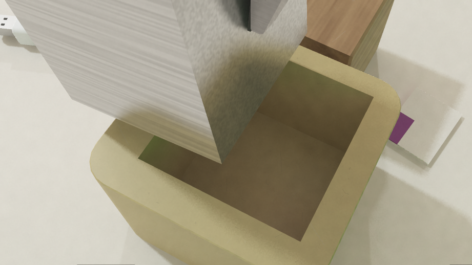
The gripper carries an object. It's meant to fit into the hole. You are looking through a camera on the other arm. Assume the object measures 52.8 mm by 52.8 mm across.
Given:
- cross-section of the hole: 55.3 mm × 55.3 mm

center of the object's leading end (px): [192, 65]
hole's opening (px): [260, 126]
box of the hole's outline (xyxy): [137, 33, 373, 241]
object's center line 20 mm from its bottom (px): [176, 16]
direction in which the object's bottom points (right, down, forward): [0.09, 0.53, 0.84]
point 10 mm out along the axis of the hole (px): [260, 110]
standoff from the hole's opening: 12.7 mm
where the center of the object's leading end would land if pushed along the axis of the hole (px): [196, 88]
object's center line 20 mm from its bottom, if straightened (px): [183, 21]
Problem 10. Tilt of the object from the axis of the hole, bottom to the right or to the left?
right
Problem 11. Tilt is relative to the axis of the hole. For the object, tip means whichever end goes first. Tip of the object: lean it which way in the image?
Left
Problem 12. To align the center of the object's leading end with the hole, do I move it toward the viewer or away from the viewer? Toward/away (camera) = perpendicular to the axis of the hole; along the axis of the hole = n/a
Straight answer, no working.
toward
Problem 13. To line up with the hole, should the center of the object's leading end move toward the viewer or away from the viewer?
toward
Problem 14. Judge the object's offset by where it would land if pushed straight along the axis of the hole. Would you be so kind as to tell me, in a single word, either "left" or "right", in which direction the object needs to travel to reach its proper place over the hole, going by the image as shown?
right
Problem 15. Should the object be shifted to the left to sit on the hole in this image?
No
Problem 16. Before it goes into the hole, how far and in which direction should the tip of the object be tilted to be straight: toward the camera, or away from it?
6° away from the camera
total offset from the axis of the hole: 25.3 mm
